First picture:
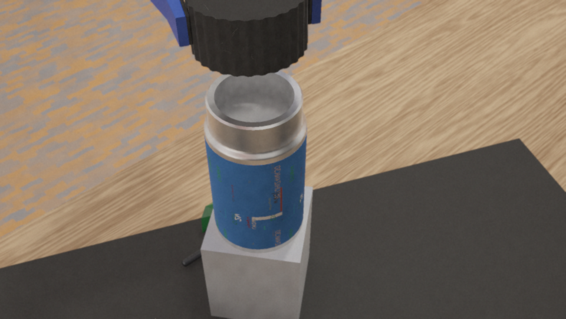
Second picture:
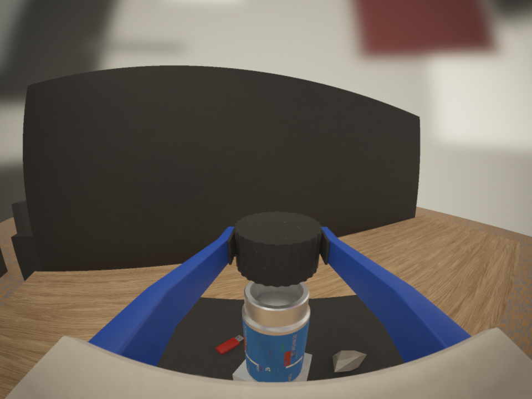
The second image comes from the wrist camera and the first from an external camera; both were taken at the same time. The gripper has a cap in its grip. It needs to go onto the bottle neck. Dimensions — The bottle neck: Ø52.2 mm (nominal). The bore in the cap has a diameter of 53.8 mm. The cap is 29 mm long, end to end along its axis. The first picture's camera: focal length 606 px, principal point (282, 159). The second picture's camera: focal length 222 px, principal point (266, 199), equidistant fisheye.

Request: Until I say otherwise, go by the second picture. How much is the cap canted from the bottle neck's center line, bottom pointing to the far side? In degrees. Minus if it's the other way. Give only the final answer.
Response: 4.5

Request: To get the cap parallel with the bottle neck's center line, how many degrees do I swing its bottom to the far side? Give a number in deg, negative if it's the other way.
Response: -4.5

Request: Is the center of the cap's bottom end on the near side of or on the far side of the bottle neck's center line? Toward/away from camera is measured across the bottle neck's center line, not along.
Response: Near side
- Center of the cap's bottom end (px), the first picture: (249, 44)
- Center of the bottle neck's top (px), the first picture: (254, 94)
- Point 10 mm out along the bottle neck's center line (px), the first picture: (253, 80)
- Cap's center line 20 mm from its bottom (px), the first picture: (247, 7)
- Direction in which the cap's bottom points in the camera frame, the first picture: [0.02, 0.75, 0.67]
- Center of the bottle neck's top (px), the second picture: (276, 289)
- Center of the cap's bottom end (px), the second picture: (277, 262)
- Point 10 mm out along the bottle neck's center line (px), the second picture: (277, 279)
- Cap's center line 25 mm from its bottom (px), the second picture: (278, 230)
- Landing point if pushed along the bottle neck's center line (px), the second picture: (276, 294)
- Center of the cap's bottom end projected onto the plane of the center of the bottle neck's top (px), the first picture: (251, 87)

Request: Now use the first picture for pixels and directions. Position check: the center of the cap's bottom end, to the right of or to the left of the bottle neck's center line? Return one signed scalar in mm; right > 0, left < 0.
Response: -1.2

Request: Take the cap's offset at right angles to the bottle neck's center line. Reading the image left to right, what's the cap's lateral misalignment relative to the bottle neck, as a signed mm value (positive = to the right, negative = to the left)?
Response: -1.2 mm
